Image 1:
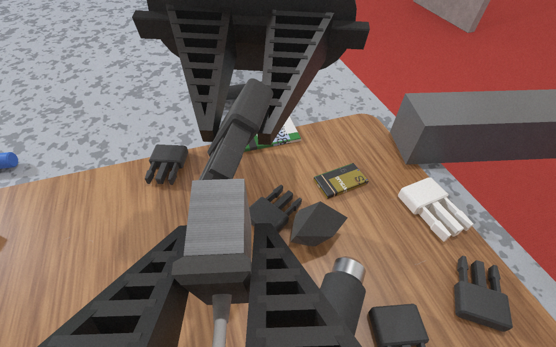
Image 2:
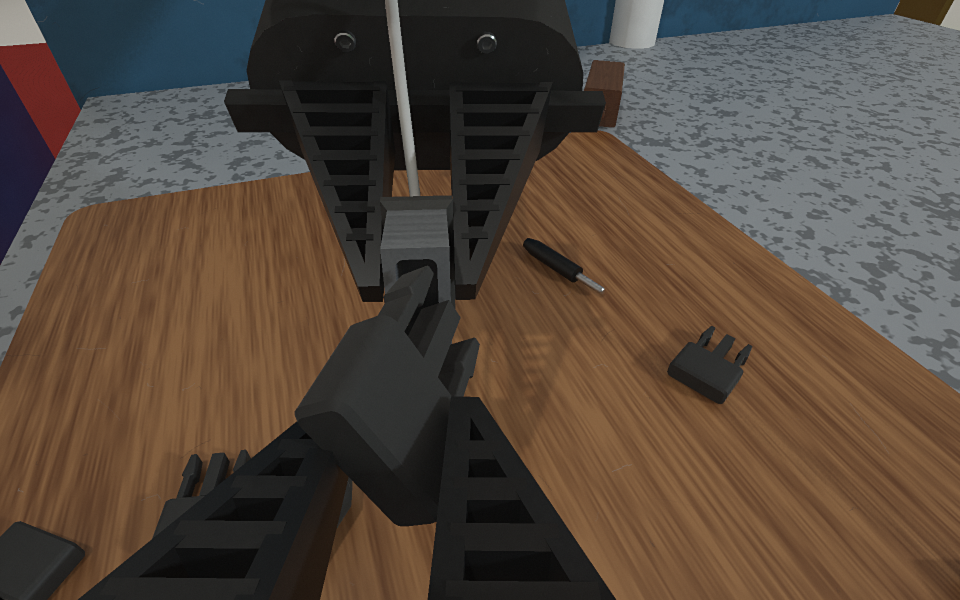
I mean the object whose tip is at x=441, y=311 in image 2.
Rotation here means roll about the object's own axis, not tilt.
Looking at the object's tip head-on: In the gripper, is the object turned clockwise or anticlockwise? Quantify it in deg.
Clockwise, 28.7°
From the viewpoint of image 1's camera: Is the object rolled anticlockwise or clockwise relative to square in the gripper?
Clockwise
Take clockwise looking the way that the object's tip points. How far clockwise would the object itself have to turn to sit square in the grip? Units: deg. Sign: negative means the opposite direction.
28.7
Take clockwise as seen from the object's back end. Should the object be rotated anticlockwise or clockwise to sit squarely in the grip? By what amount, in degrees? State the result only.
Clockwise, 28.7°
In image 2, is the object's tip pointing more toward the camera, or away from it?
Away
